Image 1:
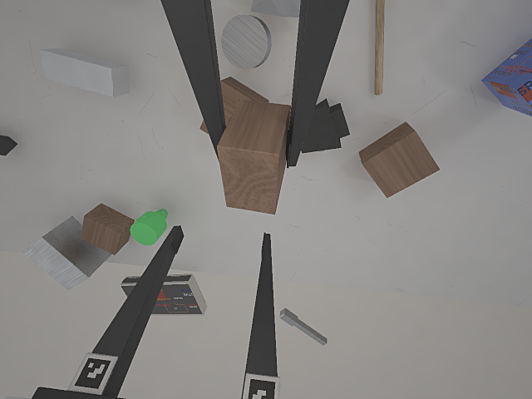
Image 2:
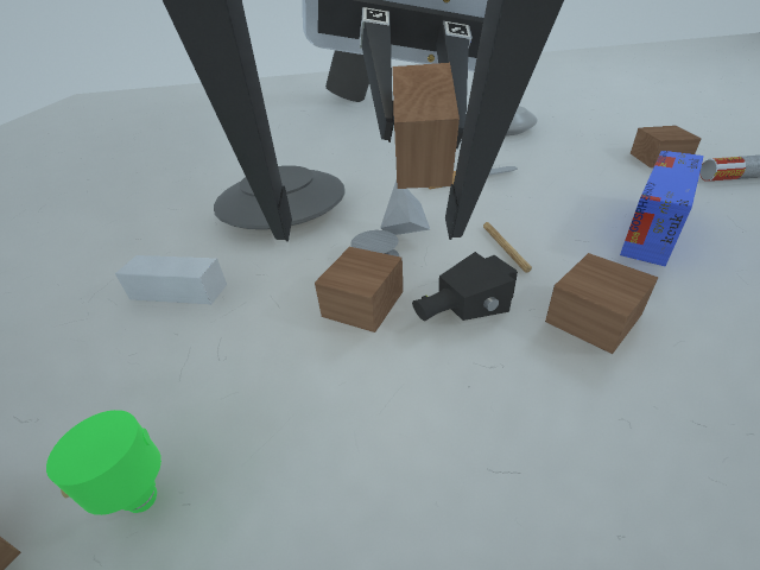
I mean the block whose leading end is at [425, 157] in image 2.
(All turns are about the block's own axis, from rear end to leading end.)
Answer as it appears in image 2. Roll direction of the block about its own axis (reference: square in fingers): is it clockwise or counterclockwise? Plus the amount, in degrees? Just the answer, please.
counterclockwise, 13 degrees

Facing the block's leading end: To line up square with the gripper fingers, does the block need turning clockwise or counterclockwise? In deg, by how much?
clockwise, 13 degrees

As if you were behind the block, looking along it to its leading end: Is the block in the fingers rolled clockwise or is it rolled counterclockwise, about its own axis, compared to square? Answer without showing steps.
clockwise

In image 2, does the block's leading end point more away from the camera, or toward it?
toward
